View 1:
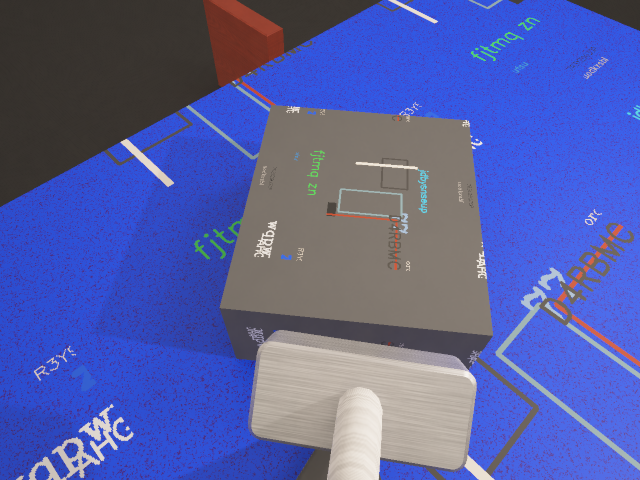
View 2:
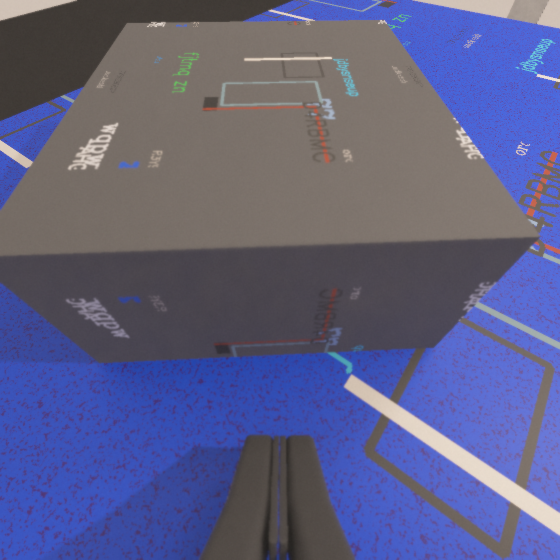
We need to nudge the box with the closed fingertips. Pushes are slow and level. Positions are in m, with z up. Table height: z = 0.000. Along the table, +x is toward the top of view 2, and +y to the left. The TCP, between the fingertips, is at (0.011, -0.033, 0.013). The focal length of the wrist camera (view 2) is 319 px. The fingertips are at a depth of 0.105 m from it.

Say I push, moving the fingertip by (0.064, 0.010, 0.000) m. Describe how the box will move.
It slides along with almost no turn.
